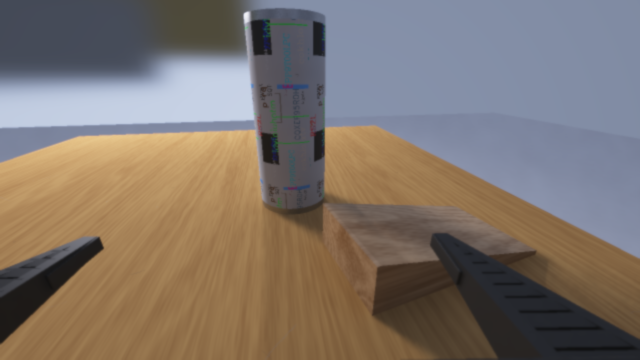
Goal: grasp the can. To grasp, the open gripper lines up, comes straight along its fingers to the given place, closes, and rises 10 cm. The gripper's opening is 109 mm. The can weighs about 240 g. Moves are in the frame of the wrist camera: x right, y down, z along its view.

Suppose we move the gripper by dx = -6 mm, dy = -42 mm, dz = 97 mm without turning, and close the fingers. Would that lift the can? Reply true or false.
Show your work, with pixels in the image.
Open fingertips: (211, 149) and (364, 148)
Their height above the table: 50 mm
Way in: clear.
The fingers overlap it by 6 mm from their tips.
They meet a corner or a slope.
That's too steep for friction to hold.
Answer: false

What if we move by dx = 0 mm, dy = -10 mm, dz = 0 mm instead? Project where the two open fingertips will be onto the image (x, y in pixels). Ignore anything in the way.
(102, 211) and (430, 208)

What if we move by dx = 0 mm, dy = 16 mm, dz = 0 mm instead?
(102, 290) and (430, 286)
